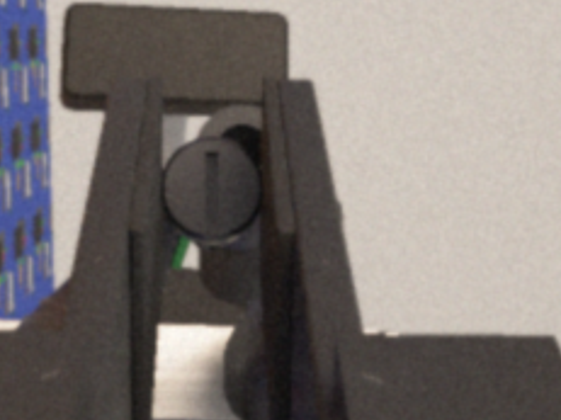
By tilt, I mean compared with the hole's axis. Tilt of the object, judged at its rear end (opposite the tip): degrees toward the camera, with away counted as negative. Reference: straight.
13.3°
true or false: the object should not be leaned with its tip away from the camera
true
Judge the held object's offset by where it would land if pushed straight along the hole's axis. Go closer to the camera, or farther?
Farther.
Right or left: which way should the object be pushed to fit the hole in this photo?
It should be pushed to the right.
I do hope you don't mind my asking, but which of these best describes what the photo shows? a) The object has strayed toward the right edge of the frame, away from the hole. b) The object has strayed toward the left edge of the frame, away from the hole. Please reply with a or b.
b
